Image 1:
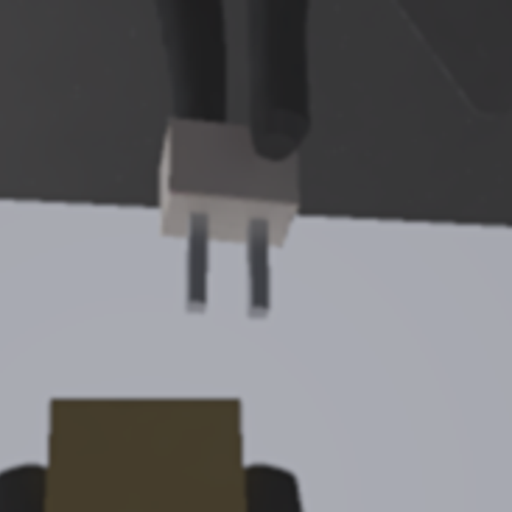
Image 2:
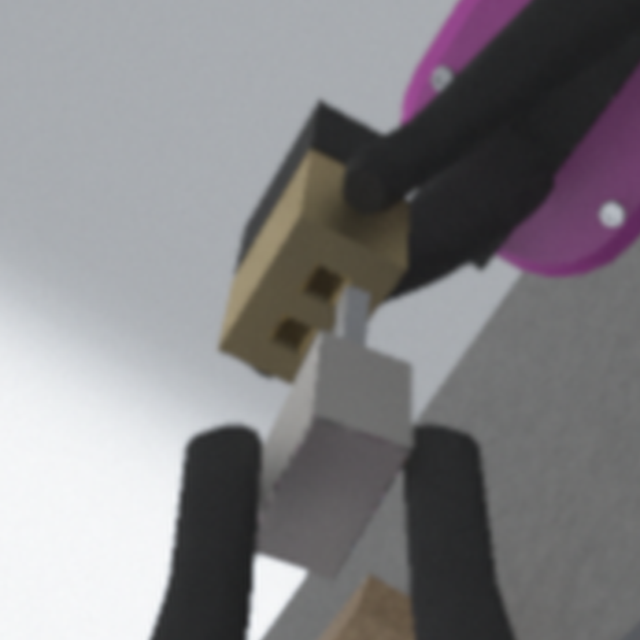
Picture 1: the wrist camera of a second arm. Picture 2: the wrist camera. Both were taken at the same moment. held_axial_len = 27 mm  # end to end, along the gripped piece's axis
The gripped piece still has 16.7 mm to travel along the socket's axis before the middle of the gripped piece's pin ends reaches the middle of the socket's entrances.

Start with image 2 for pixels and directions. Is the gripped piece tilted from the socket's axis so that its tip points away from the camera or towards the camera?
Away
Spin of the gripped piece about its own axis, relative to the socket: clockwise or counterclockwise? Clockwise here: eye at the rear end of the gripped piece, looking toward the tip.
Counterclockwise
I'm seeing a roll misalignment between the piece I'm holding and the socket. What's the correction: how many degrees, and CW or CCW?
6° CW
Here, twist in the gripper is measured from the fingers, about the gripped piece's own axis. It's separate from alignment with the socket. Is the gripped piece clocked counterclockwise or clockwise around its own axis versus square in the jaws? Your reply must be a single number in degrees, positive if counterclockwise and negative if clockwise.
-23
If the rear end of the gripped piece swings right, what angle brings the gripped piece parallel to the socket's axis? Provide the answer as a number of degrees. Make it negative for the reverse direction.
-1
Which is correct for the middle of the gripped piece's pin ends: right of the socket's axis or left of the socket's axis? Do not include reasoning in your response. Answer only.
Right
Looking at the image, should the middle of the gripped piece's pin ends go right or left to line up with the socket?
Left
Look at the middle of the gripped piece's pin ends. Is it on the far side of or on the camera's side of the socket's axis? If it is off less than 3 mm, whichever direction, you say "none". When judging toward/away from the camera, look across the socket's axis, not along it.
Camera's side
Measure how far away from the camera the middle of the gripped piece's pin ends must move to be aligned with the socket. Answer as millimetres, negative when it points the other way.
10
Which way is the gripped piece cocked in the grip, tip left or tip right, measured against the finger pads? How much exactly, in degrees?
Right, 3 degrees
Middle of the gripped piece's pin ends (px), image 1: (227,310)
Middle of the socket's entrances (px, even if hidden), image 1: (145,425)
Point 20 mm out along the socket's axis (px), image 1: (145,285)
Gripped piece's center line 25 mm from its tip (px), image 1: (227,156)
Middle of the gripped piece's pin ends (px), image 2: (337,329)
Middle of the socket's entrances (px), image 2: (308,311)
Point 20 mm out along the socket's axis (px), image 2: (293,420)
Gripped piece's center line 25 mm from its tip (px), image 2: (324,491)
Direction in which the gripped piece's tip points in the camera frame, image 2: [0.06, -0.65, 0.76]
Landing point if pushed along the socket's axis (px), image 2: (347,241)
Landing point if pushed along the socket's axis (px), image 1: (232,427)
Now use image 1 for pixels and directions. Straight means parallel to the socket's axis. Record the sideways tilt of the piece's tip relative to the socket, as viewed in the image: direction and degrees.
Left, 2°
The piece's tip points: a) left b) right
a
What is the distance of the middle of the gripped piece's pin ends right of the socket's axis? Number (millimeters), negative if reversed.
10
